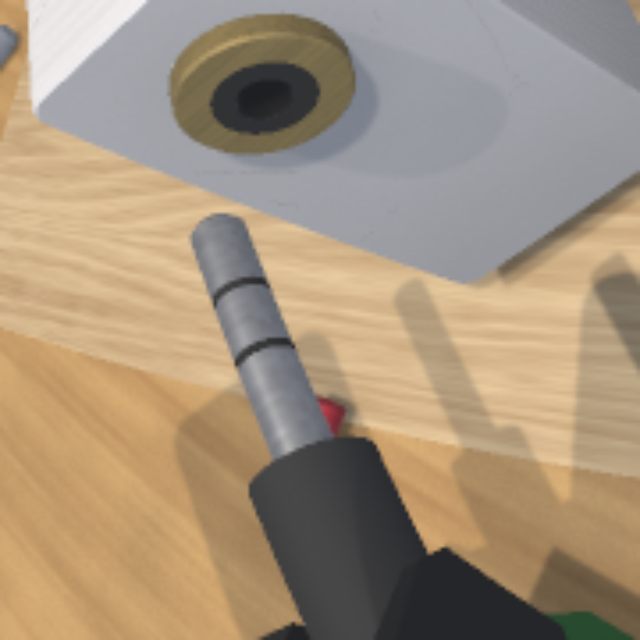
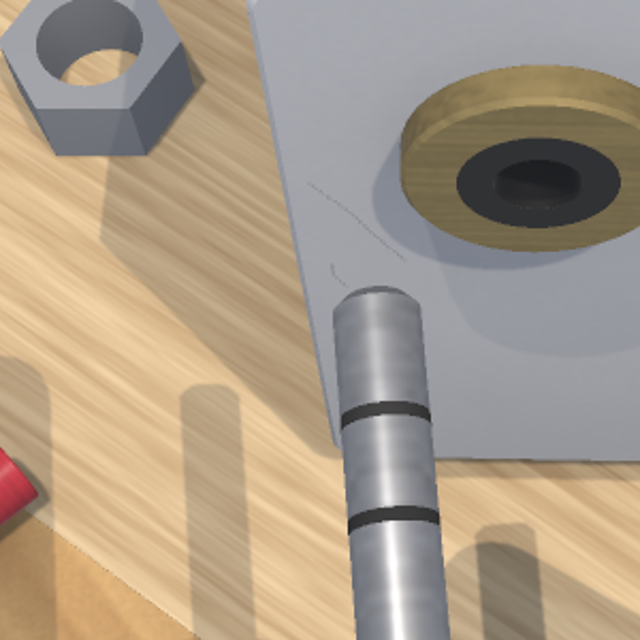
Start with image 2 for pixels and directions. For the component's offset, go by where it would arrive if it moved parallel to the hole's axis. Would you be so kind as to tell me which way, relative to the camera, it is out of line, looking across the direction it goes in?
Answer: Away from the camera

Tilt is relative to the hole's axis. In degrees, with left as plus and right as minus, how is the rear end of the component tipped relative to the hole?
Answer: -6°

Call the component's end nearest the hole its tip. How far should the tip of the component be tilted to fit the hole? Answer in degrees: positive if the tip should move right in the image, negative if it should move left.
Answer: +6°

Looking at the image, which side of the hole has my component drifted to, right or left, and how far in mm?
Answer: Left, 11.6 mm

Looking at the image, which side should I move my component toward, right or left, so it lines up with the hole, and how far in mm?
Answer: Right, 11.6 mm

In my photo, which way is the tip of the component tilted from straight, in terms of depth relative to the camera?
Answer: Toward the camera

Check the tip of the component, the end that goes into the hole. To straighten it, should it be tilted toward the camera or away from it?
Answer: Away from it

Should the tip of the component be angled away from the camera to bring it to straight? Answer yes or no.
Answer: yes
